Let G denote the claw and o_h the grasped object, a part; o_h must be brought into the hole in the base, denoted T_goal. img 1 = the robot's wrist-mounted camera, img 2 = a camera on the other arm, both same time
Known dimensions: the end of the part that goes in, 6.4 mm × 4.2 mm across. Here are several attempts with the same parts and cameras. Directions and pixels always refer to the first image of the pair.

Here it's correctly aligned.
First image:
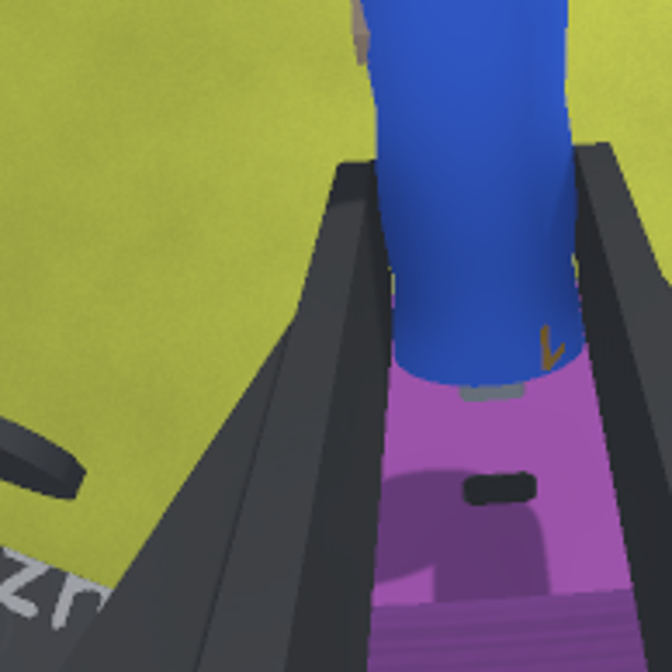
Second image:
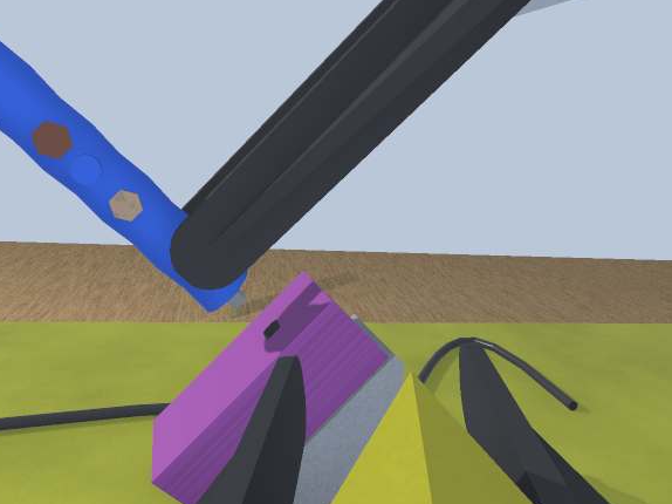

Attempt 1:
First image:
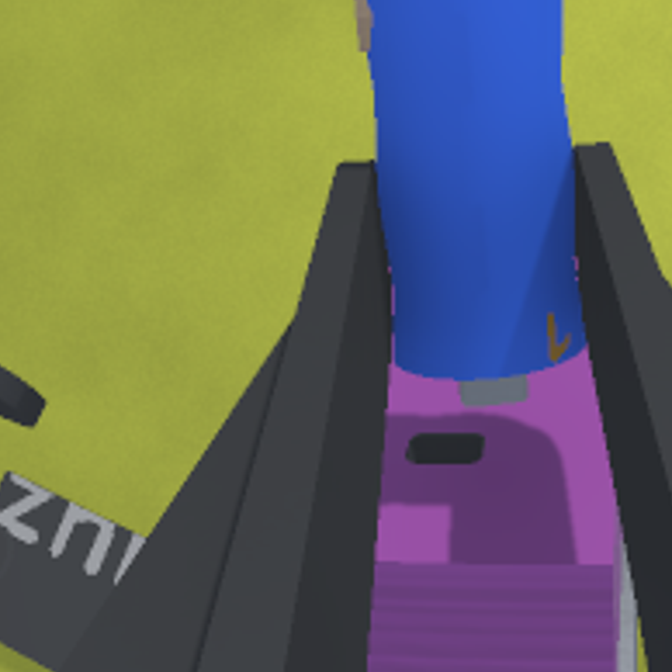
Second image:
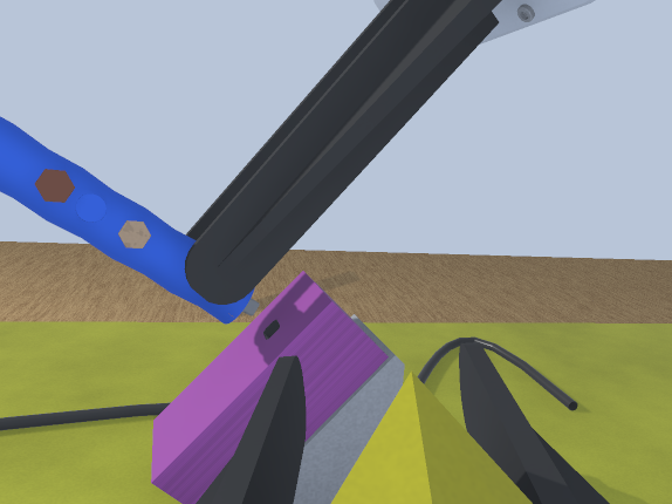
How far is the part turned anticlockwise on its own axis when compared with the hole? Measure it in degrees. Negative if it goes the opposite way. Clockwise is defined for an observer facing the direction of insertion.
13

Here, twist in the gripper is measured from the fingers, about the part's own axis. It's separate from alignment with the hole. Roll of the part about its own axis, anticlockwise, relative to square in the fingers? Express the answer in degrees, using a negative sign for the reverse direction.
5

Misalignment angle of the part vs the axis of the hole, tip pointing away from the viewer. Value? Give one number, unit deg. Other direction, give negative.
-10

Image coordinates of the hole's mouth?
(445, 448)

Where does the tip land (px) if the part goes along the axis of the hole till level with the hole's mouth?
(498, 449)

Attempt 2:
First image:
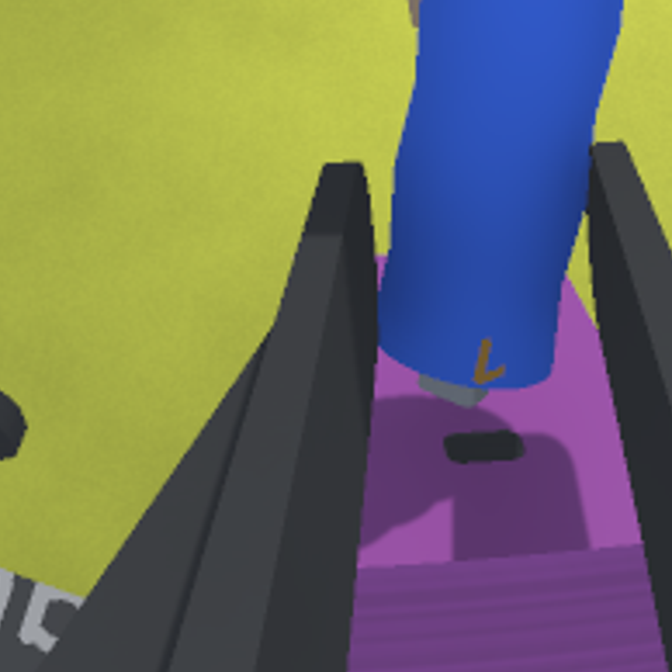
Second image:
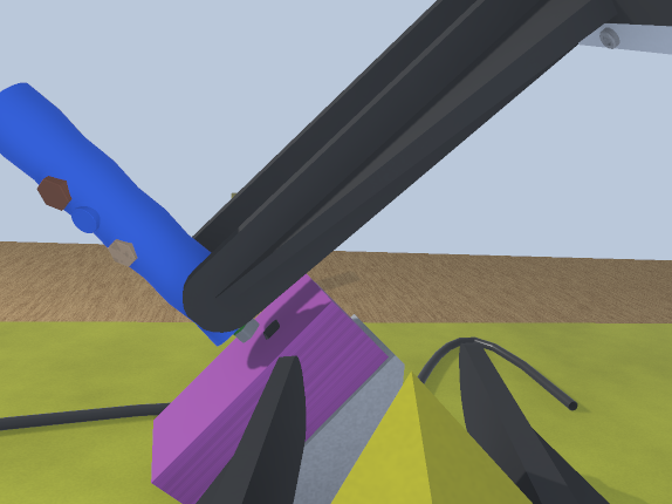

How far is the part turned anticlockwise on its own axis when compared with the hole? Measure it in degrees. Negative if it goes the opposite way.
-38

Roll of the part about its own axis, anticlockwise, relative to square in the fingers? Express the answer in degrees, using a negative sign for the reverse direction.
-30

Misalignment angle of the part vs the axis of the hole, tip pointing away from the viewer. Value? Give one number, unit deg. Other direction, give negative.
-1

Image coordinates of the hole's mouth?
(483, 446)

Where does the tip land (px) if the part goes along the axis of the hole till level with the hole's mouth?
(451, 425)

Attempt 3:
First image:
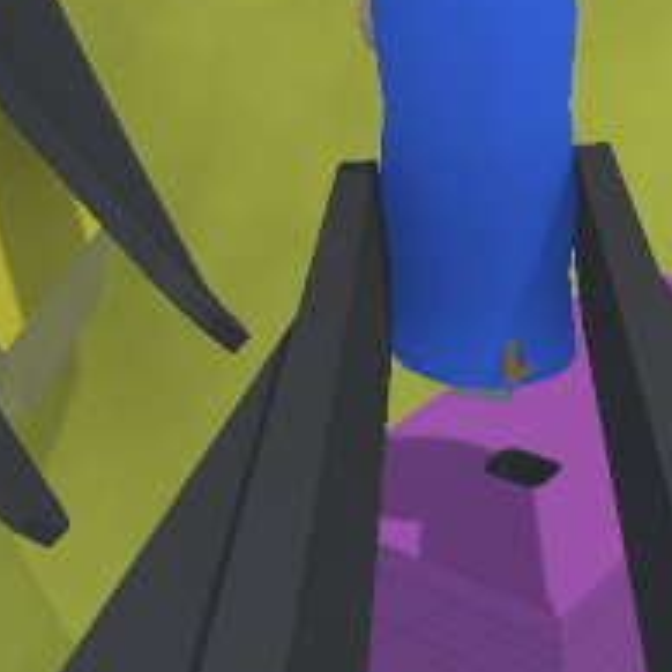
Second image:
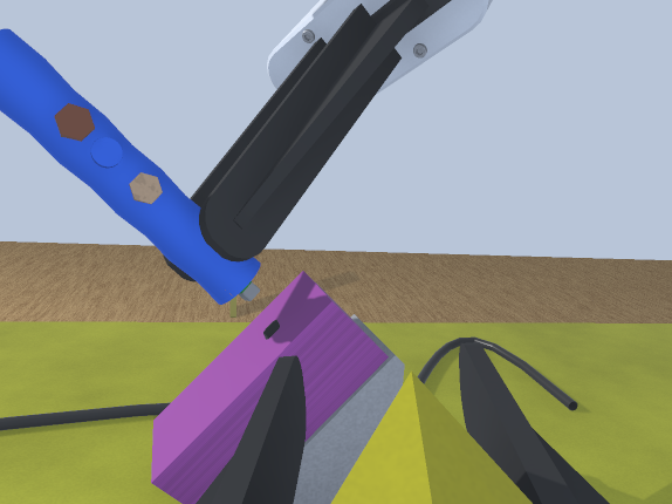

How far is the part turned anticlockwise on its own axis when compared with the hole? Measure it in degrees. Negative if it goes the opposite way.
16

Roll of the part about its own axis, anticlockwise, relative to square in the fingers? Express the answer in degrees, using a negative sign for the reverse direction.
-22

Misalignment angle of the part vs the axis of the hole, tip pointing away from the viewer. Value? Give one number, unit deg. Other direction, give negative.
2

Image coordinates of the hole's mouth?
(521, 467)

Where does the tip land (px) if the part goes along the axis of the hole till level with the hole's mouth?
(490, 480)

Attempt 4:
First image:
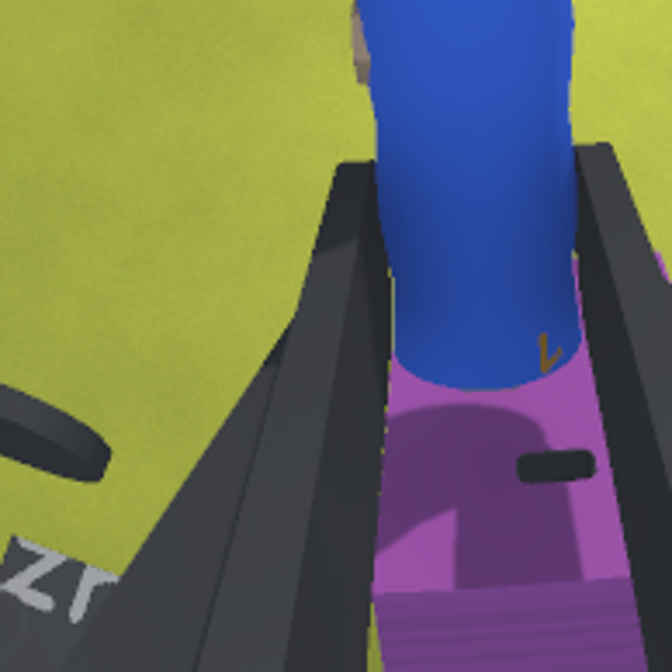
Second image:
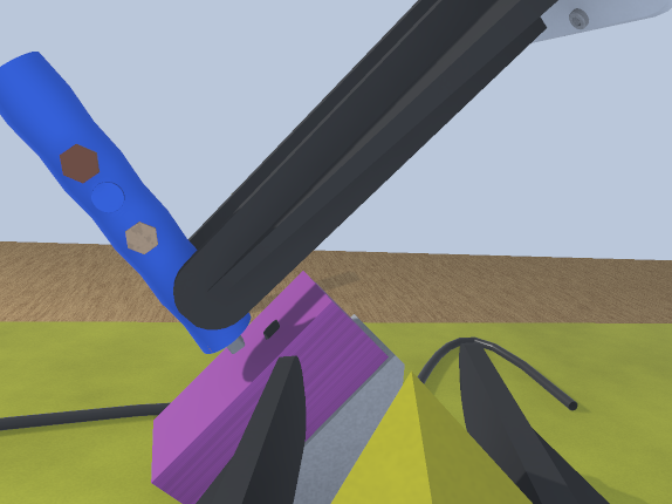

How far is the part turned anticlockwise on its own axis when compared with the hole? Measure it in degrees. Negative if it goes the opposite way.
0

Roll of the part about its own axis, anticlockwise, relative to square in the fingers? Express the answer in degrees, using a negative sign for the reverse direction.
0

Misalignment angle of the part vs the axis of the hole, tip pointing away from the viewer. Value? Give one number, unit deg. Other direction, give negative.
9

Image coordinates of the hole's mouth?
(556, 465)

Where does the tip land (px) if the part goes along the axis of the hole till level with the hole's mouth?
(493, 423)

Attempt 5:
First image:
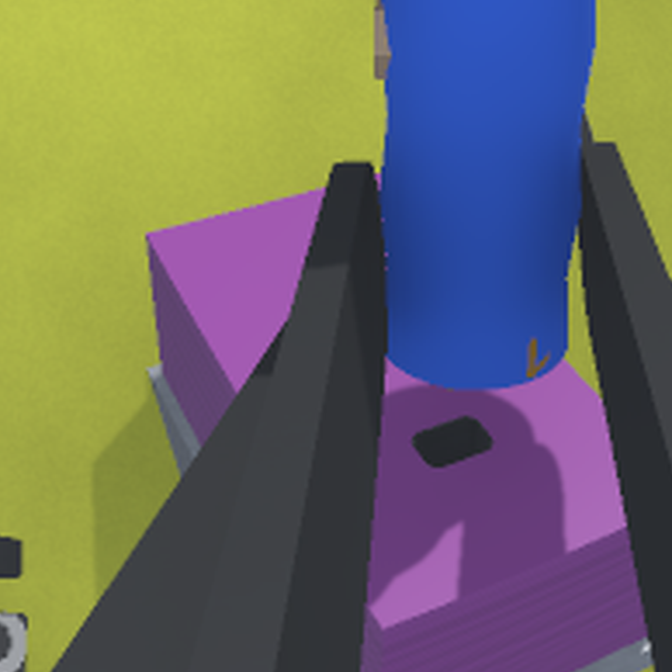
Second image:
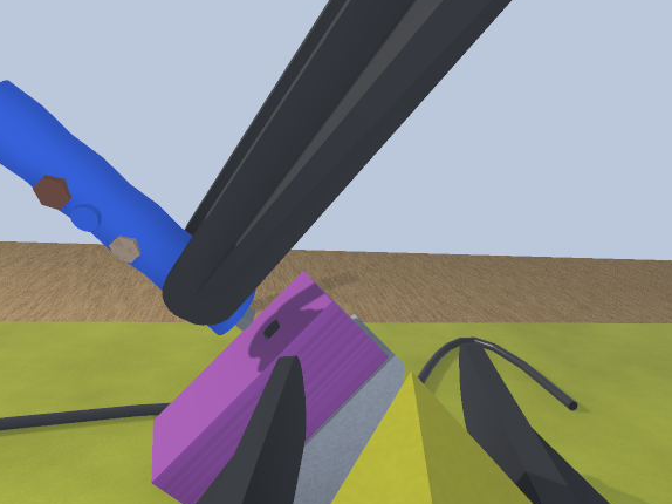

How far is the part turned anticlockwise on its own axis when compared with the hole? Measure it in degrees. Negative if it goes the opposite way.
-29

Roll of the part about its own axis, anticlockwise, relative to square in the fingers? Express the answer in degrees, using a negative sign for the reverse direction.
-1

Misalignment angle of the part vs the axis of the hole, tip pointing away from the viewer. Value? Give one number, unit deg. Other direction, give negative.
-2

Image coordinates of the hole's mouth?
(452, 441)

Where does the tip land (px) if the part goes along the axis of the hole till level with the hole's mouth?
(469, 412)
